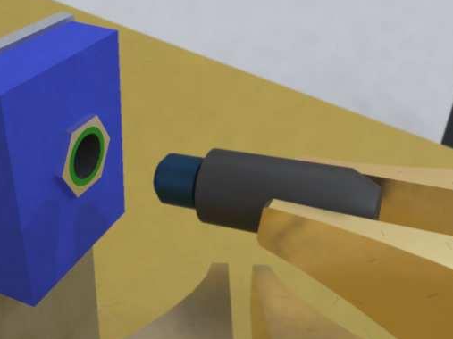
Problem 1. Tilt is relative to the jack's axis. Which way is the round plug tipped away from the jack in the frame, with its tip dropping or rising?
dropping
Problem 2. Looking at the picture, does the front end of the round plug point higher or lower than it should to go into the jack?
lower
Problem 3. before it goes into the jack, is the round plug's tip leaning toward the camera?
no
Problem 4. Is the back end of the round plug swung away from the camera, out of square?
No
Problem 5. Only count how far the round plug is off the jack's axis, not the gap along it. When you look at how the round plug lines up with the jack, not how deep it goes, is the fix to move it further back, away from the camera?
Yes
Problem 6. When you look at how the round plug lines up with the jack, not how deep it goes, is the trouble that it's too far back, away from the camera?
No
